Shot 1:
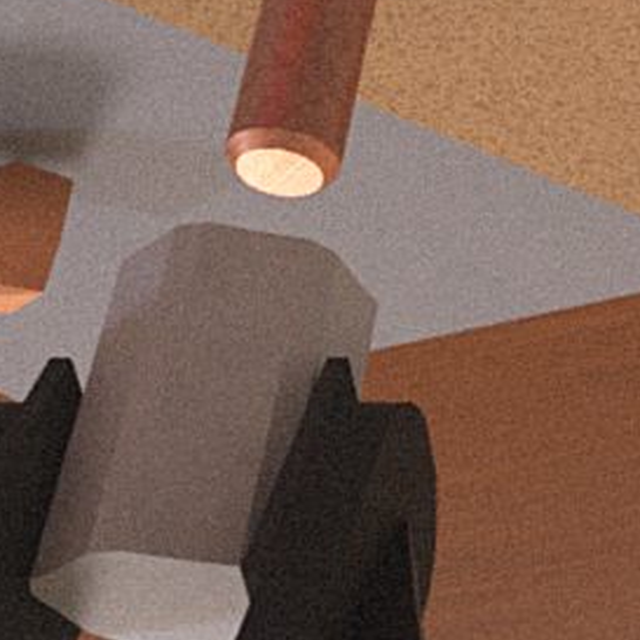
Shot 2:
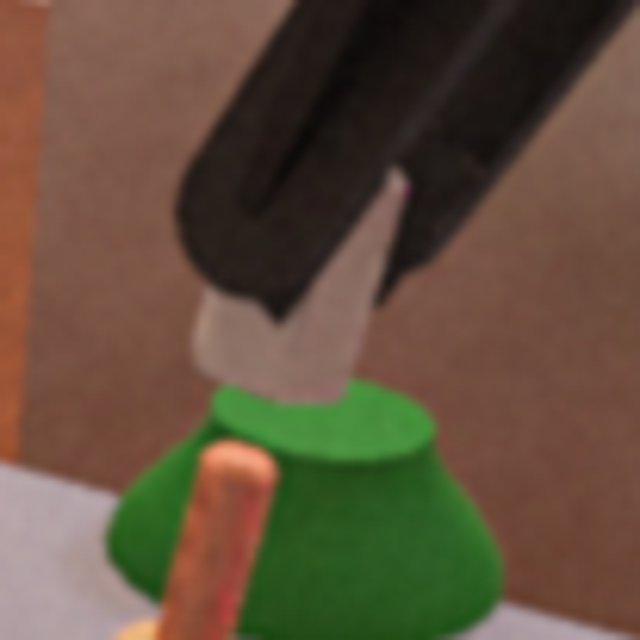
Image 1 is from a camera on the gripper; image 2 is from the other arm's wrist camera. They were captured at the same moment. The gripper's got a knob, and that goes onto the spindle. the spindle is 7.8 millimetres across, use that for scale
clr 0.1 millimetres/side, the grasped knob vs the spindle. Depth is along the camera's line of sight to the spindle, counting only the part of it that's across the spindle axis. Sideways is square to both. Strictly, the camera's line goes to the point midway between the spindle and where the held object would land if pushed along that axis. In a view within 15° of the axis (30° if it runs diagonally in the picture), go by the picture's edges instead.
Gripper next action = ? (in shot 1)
It's lined up and straight, so guide it straight on.
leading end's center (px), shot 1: (252, 286)
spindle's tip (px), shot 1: (279, 172)
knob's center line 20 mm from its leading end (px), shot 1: (184, 570)
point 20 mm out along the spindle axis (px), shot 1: (218, 433)
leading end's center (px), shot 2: (266, 372)
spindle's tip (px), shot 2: (242, 456)
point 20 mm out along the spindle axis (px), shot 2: (294, 270)
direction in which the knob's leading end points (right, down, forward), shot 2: [-0.25, 0.90, 0.35]
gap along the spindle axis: 9.2 mm
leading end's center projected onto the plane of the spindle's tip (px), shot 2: (243, 456)
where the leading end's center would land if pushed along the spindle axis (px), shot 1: (279, 171)
